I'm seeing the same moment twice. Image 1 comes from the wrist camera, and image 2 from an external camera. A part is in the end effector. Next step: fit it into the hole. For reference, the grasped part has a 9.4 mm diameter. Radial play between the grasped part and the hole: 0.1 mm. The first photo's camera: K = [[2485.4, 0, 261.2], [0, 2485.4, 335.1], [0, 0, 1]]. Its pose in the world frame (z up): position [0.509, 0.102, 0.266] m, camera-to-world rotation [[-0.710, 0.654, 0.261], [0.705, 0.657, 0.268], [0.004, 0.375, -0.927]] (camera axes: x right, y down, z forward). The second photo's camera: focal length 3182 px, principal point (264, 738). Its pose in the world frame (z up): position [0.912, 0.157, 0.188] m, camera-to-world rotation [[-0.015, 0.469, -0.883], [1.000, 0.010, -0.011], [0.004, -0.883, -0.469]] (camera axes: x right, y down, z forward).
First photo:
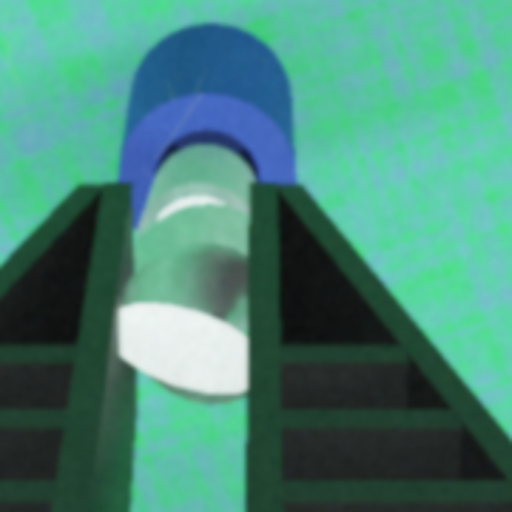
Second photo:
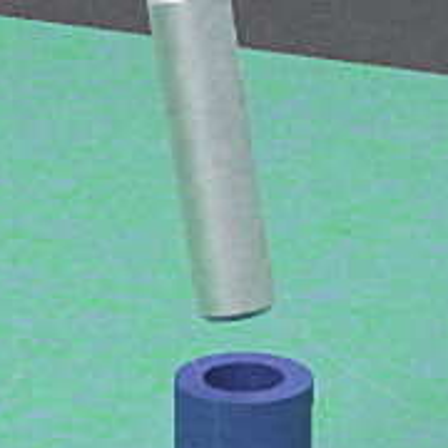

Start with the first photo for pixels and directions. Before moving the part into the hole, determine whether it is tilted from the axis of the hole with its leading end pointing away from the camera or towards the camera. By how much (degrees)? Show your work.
If it were straight, the part would be seen about 19° from end-on
It's seen about 6° from end-on
Its back end leans 19 - 6 = 13° towards the camera, so its leading end points away from the camera
Answer: away, 13°
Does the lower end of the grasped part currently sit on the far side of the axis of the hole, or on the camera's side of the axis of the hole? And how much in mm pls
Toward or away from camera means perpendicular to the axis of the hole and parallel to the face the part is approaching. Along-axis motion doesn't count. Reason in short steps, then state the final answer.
The first photo: leading end at (205, 196), hole at (207, 180)
The second photo: leading end at (237, 314), hole at (243, 377)
Let g be the gap along the axis, d the offset away from the first photo's camera, and s the offset to the right in the first photo
s ≈ -0.1 mm
In the first photo it looks 1.5 mm out along the axis: 0.32 g + 0.95 d = 1.5
In the second photo it looks 7.2 mm out along the axis: 0.93 g - 0.28 d + 0.24 s = 7.2
Solving: g = 7.5 mm, d = -0.9 mm
Answer: camera's side, 0.9 mm
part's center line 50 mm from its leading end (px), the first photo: (196, 269)
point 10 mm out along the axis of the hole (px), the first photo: (205, 216)
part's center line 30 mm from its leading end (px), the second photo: (197, 55)
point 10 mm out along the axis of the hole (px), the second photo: (243, 296)
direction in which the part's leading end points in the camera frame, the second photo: [0.15, 0.94, 0.31]
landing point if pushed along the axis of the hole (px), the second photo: (237, 375)
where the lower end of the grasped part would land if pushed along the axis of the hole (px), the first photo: (206, 170)
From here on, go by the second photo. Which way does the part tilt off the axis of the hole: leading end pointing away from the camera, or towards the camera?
towards
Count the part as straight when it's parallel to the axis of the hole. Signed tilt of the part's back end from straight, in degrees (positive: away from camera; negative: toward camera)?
+10°
